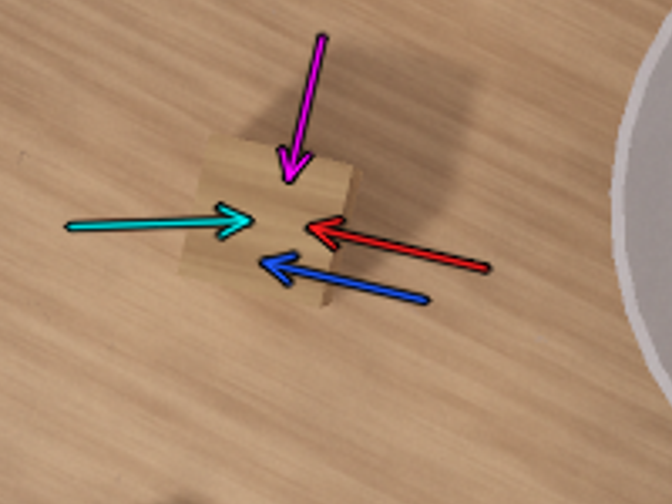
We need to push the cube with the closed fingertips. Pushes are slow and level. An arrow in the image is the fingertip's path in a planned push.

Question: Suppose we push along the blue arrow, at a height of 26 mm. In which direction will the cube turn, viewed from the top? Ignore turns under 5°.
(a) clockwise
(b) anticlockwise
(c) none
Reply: a
